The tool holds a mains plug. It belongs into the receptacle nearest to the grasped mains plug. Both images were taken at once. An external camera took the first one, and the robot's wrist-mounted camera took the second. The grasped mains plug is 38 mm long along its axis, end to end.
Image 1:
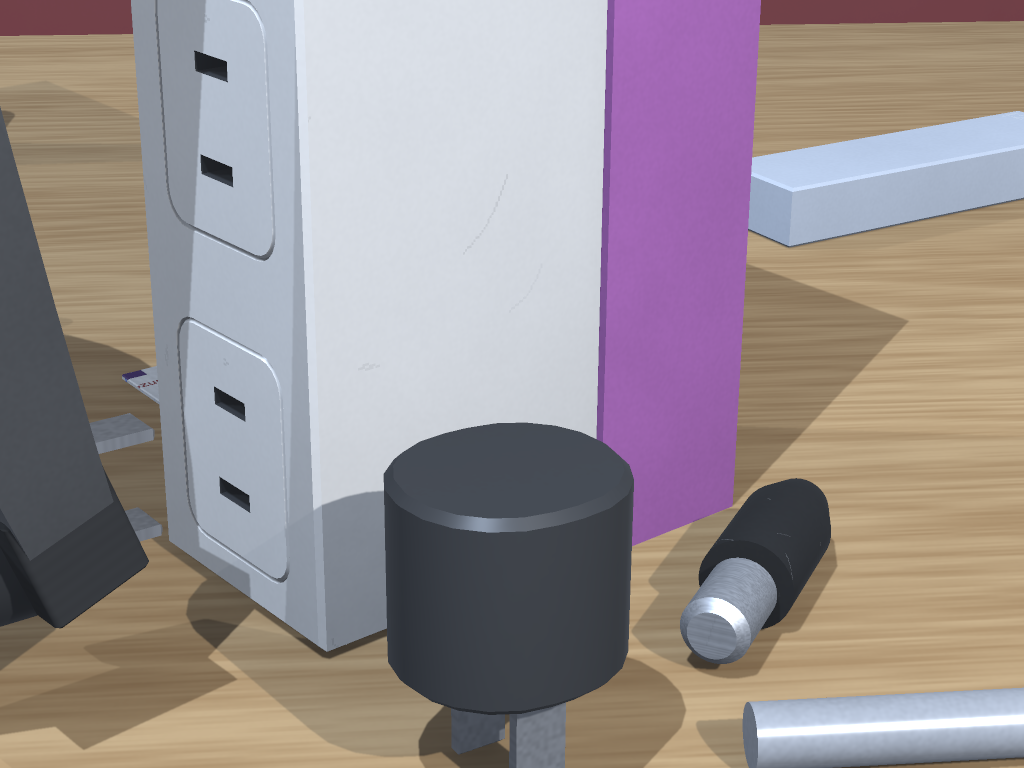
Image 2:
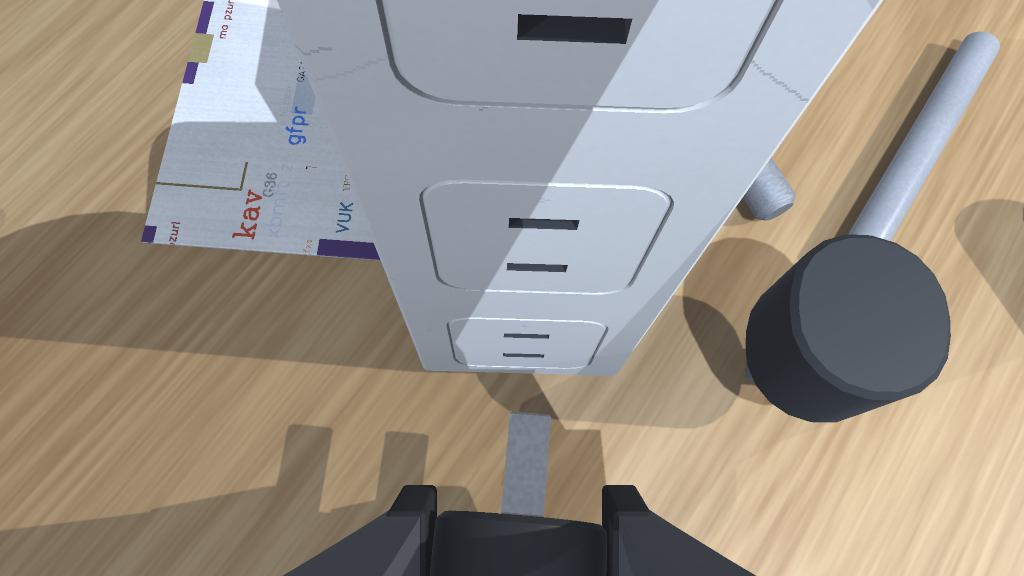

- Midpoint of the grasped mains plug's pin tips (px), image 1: [148, 473]
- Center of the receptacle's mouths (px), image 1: [232, 449]
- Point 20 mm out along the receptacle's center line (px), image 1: [90, 492]
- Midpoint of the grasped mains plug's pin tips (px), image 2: [529, 420]
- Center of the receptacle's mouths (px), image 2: [524, 346]
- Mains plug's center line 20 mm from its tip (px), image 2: [519, 551]
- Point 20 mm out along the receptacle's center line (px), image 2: [522, 467]
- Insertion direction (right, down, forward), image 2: [0.02, -0.94, 0.33]
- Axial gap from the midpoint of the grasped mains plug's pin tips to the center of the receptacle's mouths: 12.6 mm
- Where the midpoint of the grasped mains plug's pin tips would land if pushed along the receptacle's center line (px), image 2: [531, 345]
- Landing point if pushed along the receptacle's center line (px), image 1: [236, 446]
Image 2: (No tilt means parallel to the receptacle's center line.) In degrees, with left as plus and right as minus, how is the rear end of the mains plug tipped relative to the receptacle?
+4°
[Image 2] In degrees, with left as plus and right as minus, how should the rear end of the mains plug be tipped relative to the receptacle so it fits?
-4°
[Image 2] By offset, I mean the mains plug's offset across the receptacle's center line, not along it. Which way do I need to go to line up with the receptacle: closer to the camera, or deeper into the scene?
Deeper into the scene.
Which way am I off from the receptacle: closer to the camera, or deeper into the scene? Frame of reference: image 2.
Closer to the camera.
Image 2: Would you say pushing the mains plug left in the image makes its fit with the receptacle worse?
No
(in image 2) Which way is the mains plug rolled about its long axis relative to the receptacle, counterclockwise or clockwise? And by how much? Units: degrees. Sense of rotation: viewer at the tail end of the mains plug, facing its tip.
Counterclockwise, 2°
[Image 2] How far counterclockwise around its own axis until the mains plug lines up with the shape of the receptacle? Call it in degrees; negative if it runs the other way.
-2
